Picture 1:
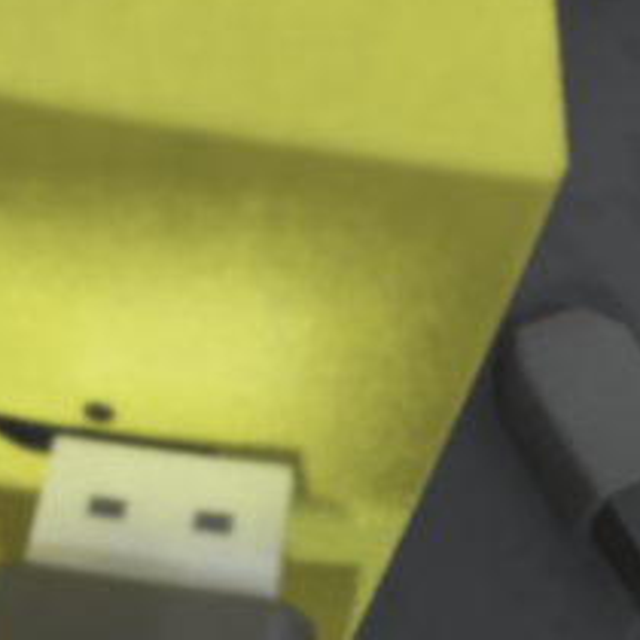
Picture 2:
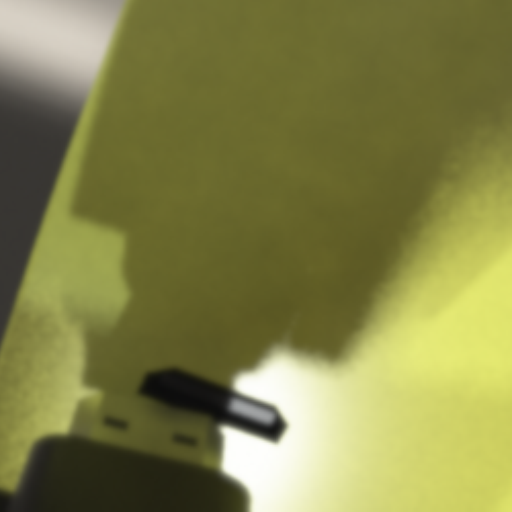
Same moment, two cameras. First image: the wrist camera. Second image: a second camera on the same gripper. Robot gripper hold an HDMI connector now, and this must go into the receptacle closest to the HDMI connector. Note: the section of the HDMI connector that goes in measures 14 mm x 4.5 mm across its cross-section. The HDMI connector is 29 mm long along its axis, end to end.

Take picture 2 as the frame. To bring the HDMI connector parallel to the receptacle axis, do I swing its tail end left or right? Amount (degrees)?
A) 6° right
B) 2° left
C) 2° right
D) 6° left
B
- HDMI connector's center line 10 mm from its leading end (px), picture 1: (147, 619)
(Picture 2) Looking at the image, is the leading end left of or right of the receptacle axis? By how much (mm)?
Left, 5.4 mm
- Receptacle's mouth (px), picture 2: (216, 403)
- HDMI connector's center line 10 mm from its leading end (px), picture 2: (137, 493)
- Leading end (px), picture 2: (152, 420)
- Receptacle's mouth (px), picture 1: (99, 448)
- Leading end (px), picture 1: (176, 467)
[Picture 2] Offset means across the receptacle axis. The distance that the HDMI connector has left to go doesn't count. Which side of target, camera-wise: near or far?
Far.
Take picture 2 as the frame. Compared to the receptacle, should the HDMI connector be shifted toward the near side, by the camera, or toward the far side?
Toward the near side, 2.2 mm.
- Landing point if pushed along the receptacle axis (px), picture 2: (155, 407)
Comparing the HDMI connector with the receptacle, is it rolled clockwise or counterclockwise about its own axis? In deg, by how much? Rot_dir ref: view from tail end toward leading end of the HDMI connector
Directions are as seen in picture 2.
Counterclockwise, 8°
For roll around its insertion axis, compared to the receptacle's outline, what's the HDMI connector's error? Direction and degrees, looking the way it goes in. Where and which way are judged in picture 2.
Counterclockwise 8°
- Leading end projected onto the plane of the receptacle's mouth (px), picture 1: (180, 439)
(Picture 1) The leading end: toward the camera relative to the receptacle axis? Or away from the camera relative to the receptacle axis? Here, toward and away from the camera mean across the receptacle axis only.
Toward
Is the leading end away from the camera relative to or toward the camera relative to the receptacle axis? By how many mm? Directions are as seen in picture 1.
Toward, 3.4 mm
